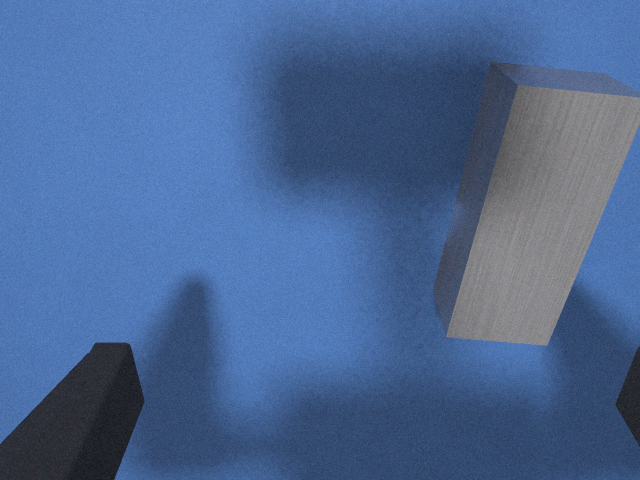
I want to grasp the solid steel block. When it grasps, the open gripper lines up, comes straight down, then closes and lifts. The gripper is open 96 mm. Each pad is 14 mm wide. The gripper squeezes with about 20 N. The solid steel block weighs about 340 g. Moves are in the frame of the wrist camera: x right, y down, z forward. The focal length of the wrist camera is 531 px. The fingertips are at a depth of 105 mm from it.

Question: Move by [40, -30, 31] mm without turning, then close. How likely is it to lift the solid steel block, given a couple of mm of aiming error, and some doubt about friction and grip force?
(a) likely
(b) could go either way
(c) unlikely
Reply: a

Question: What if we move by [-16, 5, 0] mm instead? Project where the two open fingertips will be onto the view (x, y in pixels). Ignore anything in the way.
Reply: [59, 397] and [544, 400]
